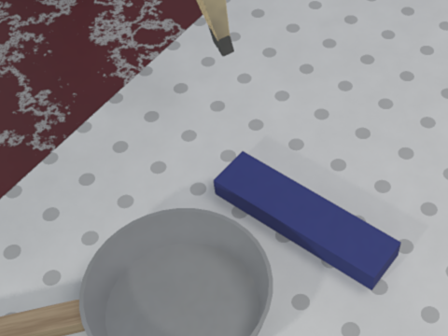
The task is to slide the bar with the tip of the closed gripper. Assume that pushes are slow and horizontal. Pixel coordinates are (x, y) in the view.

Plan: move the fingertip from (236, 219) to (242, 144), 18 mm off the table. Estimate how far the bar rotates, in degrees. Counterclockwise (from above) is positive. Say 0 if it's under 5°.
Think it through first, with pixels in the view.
In the view, it goes mostly up.
The center of mass is at (303, 217). Projected to the push's height, it's at (303, 212).
The push's line passes left of the center of mass.
Pushing up, left of the center of mass, turns it clockwise.
Answer: -25
